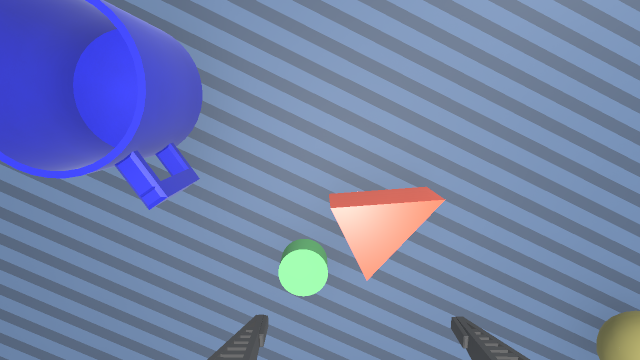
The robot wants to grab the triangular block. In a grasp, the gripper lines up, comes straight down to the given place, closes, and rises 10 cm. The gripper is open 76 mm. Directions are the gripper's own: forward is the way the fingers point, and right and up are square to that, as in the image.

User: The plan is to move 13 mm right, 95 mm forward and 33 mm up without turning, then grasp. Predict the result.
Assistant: A finger hits the triangular block on the way in.

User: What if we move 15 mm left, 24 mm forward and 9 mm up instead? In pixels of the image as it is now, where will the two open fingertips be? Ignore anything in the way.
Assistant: [243, 277] and [404, 278]

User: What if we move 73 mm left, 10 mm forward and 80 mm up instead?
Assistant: [89, 124] and [276, 126]

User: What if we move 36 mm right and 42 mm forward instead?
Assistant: [347, 280] and [493, 281]

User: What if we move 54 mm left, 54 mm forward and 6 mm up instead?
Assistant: [180, 257] and [319, 259]

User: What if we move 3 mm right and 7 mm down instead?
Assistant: [275, 336] and [456, 337]
